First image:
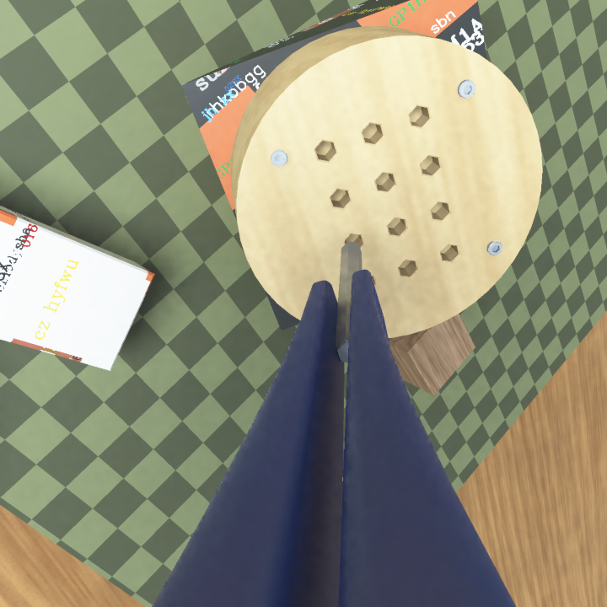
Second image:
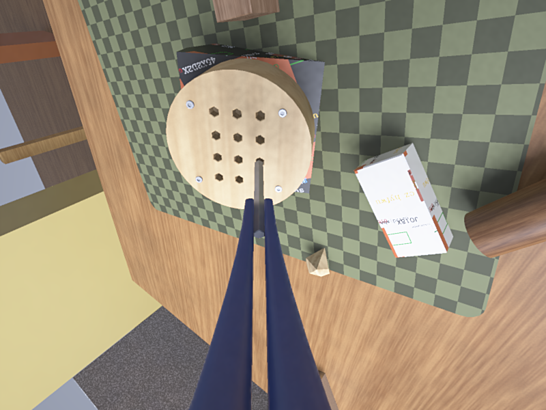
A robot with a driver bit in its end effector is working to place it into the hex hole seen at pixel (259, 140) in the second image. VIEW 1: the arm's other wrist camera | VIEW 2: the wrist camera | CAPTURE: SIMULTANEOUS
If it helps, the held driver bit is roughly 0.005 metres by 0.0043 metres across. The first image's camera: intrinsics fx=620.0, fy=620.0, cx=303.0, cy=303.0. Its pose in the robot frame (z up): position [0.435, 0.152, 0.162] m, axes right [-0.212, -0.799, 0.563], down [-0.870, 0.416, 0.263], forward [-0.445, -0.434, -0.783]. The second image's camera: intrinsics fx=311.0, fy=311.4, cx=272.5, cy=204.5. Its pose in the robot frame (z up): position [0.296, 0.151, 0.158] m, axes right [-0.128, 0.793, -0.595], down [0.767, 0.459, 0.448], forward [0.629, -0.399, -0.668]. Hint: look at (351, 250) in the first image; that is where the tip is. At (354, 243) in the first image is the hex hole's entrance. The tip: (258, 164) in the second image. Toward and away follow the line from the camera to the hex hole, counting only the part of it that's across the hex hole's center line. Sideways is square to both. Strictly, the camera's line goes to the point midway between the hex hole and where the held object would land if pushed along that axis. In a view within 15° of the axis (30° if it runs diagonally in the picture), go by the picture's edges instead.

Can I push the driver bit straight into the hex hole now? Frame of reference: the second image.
Not yet. Tilt the driver bit's tail end 13.4 deg to the left, pivoting on its tip. Move the driver bit 5 mm to the left and 4 mm nearer to the camera. Then guide it straight in.
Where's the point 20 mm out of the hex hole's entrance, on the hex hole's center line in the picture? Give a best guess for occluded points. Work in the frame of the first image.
(373, 275)
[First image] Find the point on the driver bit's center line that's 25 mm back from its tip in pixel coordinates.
(350, 295)
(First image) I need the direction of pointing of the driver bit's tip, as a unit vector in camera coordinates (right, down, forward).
[0.08, -0.44, 0.90]
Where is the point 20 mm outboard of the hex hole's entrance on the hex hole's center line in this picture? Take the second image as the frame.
(251, 156)
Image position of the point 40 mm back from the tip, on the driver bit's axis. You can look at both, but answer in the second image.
(259, 220)
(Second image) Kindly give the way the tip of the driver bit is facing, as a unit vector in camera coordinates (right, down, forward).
[-0.04, -0.66, 0.75]
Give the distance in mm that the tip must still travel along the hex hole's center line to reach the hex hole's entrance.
15 mm
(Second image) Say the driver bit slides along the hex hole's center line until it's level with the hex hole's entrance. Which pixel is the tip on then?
(264, 150)
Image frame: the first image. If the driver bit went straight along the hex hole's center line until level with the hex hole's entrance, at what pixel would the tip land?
(338, 226)
